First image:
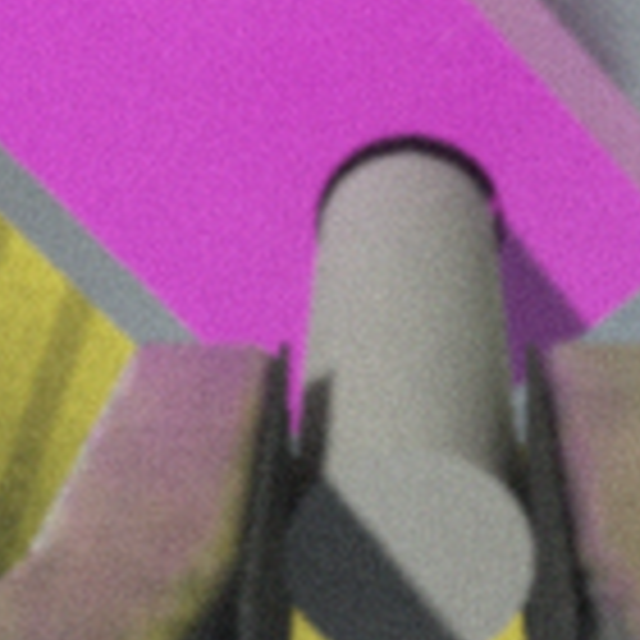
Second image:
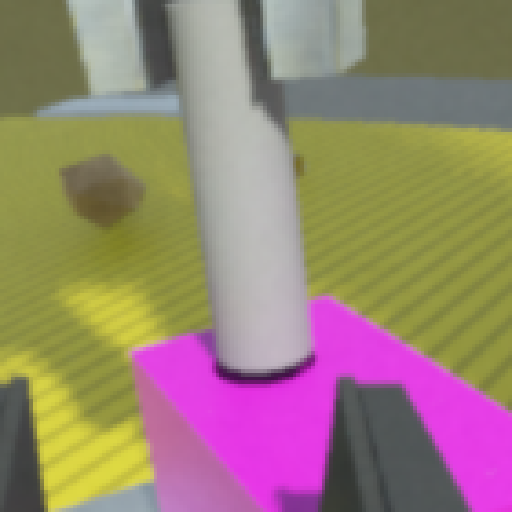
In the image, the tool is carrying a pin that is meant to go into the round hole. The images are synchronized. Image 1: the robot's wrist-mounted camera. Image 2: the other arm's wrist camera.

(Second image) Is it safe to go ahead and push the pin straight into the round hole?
Yes. It's lined up and straight, so slide it straight in.
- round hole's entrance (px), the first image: (409, 225)
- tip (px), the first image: (406, 238)
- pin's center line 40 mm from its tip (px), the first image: (407, 478)
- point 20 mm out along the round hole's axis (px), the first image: (409, 325)
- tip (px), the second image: (265, 349)
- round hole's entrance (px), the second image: (263, 361)
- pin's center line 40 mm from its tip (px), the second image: (227, 70)
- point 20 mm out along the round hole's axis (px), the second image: (247, 229)
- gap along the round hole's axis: 1.7 mm
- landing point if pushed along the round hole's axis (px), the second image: (266, 360)
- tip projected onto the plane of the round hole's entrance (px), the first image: (406, 230)
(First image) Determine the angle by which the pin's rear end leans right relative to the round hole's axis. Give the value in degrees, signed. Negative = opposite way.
0
